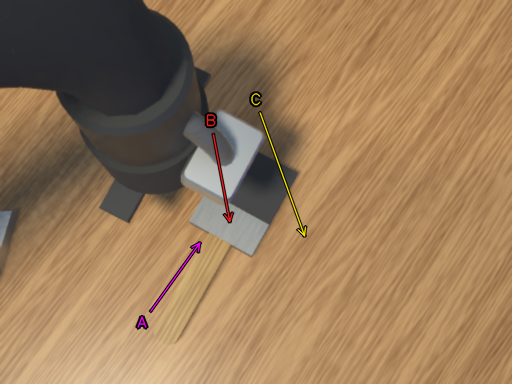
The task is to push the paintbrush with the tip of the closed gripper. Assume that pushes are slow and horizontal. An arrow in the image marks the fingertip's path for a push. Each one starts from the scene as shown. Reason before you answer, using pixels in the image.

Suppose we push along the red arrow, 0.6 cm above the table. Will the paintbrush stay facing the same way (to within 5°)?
Center of mass: [226, 229]
Path: [213, 134] to [229, 221]
Looking along the push, its line passes 0.4 cm left of the center of mass.
The fingertip meets that side 50° from head-on, so it slides along it, and the force ends up left of the center of mass.
That turns it clockwise.
Answer: No

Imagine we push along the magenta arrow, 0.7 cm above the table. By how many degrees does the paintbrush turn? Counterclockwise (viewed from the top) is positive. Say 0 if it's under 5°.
Center of mass: [226, 229]
Path: [150, 311] to [199, 243]
Looking along the push, its line passes 1.0 cm left of the center of mass.
The fingertip meets that side 84° from head-on, so it slides along it, and the force ends up near the center of mass.
Answer: 0
